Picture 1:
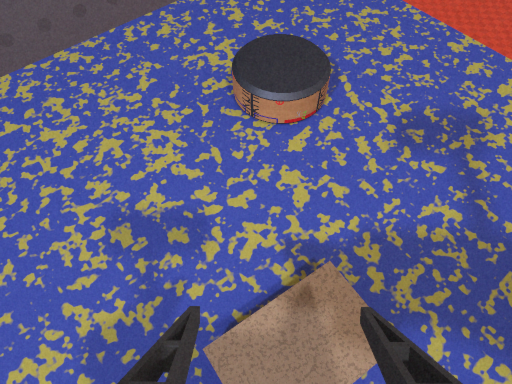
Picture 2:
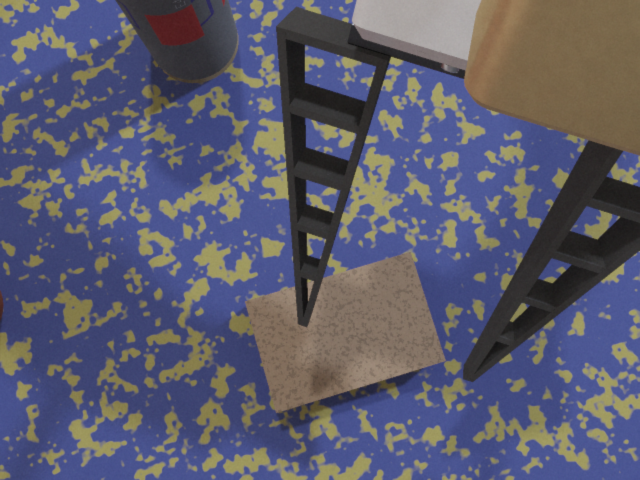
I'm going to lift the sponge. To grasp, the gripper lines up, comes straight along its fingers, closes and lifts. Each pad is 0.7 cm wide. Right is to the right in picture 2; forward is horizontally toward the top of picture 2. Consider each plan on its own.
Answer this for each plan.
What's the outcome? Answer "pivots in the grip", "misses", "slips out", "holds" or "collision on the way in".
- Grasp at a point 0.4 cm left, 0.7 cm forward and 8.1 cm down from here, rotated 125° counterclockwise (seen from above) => holds
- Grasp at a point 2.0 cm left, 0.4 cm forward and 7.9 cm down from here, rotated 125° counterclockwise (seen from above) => holds
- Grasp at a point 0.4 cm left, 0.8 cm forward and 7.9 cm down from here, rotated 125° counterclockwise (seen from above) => holds
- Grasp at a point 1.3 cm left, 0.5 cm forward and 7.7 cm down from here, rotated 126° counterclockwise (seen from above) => holds
